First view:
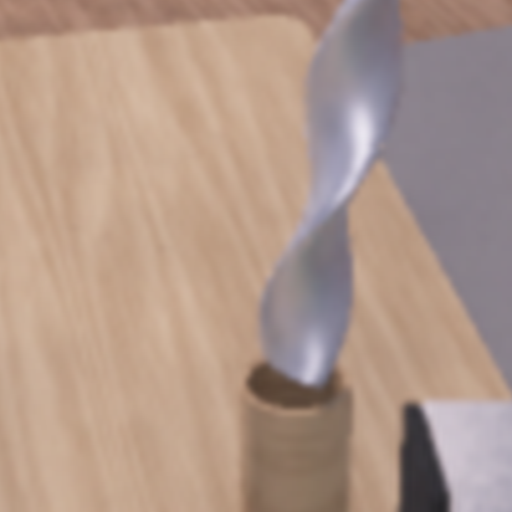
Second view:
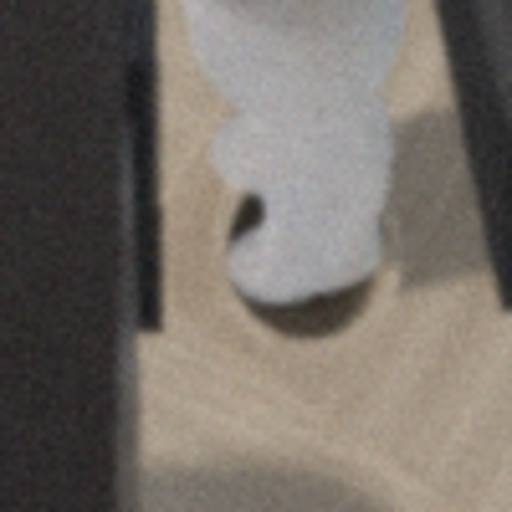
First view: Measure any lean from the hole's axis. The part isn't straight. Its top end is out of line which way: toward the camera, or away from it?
away
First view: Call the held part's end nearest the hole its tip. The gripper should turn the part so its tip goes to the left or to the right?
So the tip goes to the right.
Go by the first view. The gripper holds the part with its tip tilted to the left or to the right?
The tip is tilted to the left.
